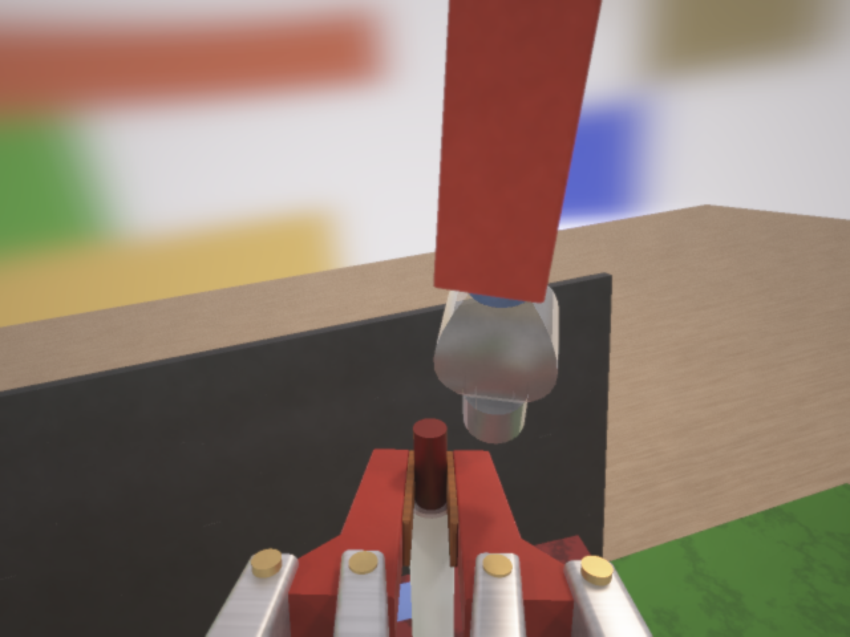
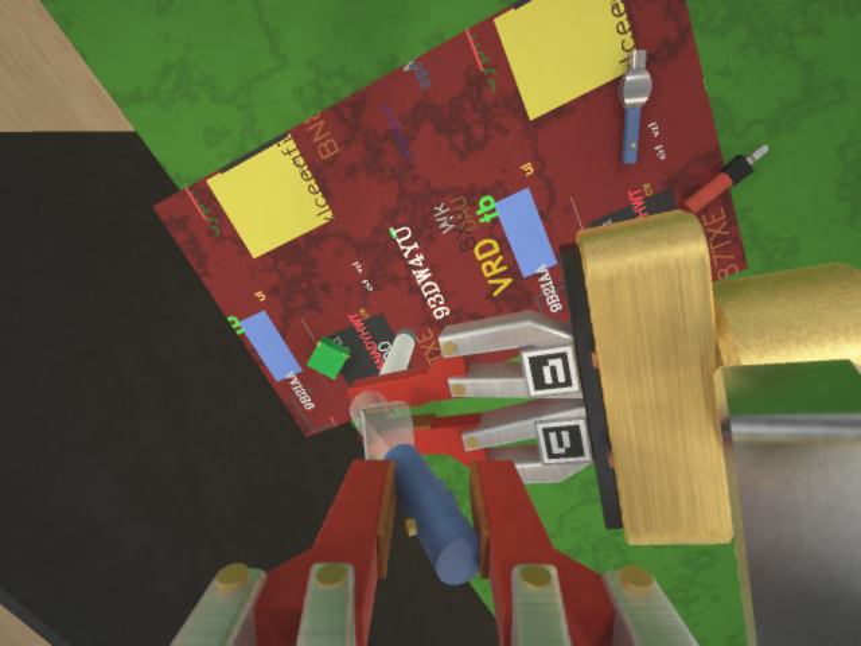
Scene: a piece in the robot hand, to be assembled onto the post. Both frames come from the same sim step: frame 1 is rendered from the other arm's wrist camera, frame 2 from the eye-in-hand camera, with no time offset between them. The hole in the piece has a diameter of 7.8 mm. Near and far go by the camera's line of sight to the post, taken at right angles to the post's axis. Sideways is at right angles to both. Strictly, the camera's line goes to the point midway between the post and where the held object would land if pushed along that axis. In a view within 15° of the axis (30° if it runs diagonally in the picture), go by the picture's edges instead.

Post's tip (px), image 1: (429,427)
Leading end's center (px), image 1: (493,417)
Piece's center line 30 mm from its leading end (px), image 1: (499,316)
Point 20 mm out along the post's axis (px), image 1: (428,345)
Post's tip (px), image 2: (368,435)
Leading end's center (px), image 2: (368,407)
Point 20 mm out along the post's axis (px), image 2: (355,468)
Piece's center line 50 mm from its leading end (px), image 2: (417,488)
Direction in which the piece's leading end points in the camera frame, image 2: [-0.34, -0.24, 0.91]
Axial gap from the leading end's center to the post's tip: 6 mm
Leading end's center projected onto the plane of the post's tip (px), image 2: (371,399)
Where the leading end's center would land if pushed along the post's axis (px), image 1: (492,441)
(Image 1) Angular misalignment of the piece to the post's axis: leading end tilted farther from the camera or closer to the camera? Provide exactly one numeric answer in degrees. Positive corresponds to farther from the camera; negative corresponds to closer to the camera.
25
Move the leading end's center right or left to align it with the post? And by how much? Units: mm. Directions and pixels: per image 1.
Left, 14 mm
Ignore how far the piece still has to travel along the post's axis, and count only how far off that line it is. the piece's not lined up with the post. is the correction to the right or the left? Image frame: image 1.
to the left
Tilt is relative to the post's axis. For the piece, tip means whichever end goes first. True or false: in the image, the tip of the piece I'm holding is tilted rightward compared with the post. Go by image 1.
True
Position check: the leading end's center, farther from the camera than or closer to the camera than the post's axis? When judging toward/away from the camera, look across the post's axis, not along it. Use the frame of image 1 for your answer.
Closer
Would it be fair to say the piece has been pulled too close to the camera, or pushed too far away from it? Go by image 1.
pulled
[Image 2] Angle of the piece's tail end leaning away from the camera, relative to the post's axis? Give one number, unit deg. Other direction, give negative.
-13
